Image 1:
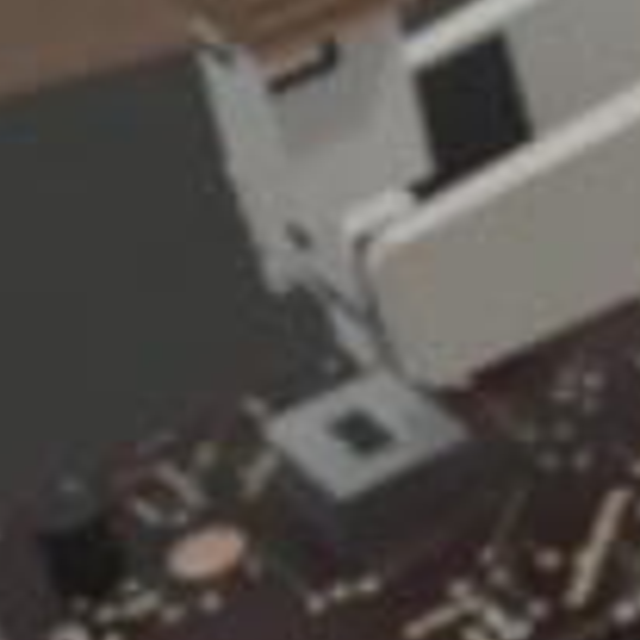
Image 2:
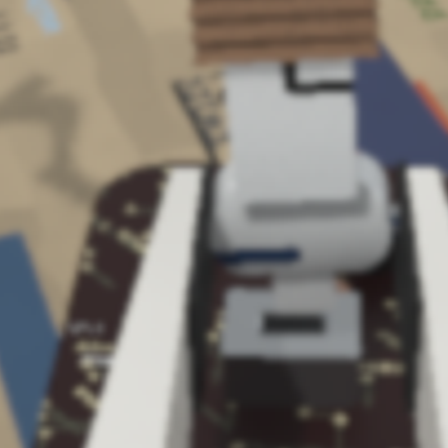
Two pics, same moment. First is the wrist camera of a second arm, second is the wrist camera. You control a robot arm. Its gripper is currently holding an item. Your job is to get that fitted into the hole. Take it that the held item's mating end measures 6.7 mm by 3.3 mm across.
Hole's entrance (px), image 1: (364, 430)
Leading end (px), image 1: (375, 353)
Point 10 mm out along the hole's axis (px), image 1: (335, 329)
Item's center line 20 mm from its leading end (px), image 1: (325, 150)
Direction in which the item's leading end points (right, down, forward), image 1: [0.12, 0.86, 0.50]
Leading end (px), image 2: (306, 304)
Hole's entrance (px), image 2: (291, 322)
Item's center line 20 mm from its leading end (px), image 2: (295, 150)
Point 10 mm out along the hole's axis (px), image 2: (292, 251)
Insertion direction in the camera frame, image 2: [-0.01, 0.87, 0.50]
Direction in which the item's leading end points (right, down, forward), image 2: [0.06, 0.87, 0.49]
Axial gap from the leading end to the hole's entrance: 5.3 mm
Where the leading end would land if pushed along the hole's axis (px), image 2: (305, 341)
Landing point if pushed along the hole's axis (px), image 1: (389, 406)
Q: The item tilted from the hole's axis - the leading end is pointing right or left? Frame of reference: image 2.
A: Right
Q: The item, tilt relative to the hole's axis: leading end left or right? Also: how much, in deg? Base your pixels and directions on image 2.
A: 4° right
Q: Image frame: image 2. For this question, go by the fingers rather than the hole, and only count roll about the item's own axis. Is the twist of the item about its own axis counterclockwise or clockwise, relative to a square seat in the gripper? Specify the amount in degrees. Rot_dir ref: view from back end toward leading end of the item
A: 0°
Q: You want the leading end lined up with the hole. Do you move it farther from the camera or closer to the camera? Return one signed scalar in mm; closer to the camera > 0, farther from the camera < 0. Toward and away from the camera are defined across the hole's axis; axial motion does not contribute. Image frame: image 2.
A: -3.3
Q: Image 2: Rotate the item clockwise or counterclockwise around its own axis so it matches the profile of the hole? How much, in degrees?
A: 1° clockwise
